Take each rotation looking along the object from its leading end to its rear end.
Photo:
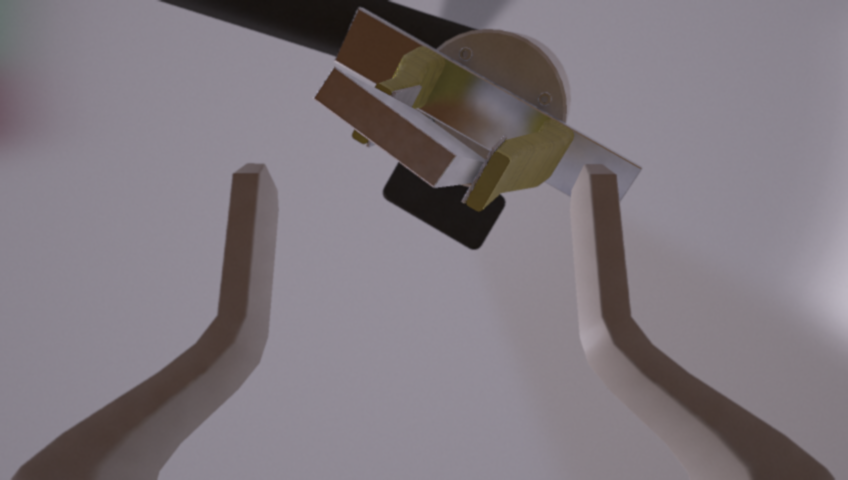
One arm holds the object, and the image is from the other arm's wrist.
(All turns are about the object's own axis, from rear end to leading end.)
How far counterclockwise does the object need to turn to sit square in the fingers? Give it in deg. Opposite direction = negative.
5.9

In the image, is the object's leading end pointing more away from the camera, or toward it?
toward
